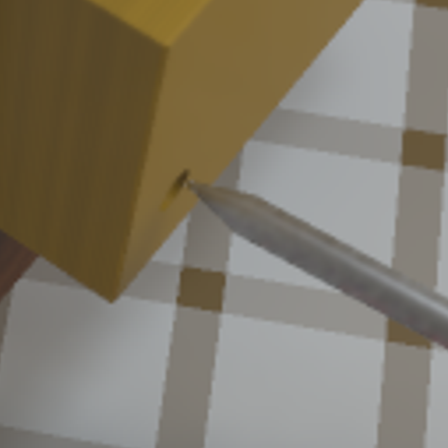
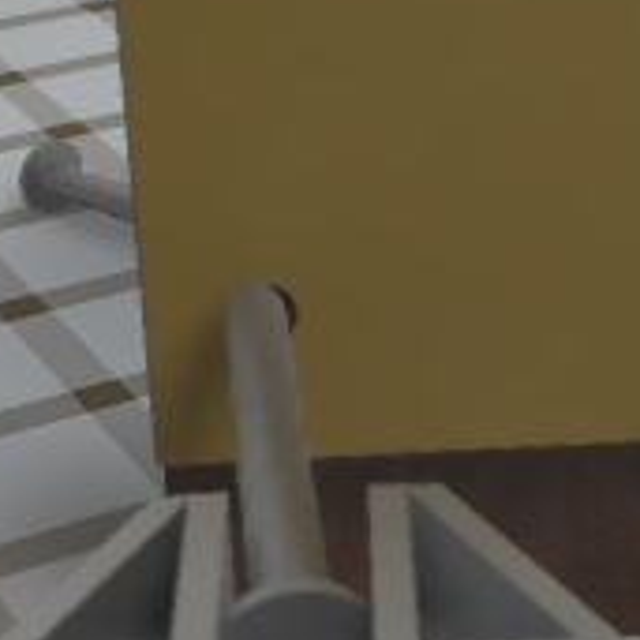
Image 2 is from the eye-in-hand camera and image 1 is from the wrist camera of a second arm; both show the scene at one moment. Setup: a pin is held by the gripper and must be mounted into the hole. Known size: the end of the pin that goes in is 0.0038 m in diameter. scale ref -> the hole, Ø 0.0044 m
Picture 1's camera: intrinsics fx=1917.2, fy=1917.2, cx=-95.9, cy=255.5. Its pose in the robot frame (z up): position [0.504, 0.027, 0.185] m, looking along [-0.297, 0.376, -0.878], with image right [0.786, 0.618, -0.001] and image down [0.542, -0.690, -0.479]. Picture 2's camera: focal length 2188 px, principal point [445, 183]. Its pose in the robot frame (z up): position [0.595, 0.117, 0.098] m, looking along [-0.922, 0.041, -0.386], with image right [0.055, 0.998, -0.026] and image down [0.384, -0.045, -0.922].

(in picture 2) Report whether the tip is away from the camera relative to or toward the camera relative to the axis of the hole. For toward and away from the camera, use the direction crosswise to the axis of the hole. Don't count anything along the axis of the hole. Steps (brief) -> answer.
Picture 2: tip at [248, 274], hole at [263, 315]
Picture 1: tip at [187, 183], hole at [174, 190]
Let g be the gap along the axis, d the offset away from picture 2's camera, and s the offset to the right in picture 2
s ≈ -1.1 mm
In picture 2 it looks -2.5 mm out along the axis: 0.44 g + 0.9 d + 0.01 s = -2.5
In picture 1 it looks 0.6 mm out along the axis: 0.98 g + 0.16 d + 0.12 s = 0.6
Solving: g = 1.3 mm, d = -3.4 mm
Answer: toward

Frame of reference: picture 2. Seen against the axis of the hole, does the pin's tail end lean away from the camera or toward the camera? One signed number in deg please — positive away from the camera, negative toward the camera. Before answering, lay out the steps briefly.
If it were straight, the pin would be seen about 25° from end-on
It's seen about 25° from end-on
Its tail end leans 25 - 25 = 0°
Answer: 0

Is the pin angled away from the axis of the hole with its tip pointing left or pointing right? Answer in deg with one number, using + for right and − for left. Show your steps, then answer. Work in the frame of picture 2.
Tip at [248, 274]
30 mm back along its center line: [281, 523]
If it were straight, that would be at [232, 528]
The difference has a component of 48.5 px right
At about 20.08 px/mm, that's 48.5 / 20.08 = 2.4 mm
Its tail end leans asin(2.4 / 30) = 5° that way, so its tip points left
Answer: -5
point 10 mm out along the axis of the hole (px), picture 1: [268, 250]
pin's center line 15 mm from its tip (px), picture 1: [340, 265]
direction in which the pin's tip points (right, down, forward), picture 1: [-0.83, -0.48, 0.27]
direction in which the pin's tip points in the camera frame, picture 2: [-0.14, -0.38, 0.92]
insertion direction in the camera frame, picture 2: [-0.06, -0.38, 0.92]
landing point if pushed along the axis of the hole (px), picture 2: [249, 265]
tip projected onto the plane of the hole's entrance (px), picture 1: [175, 175]

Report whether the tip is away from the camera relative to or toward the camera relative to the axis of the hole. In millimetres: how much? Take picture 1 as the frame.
3.4 mm toward

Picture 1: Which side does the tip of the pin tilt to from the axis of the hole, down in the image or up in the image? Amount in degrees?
4 degrees down

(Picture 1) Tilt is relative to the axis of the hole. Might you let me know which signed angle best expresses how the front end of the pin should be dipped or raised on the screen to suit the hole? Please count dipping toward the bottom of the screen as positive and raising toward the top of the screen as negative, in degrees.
-4°
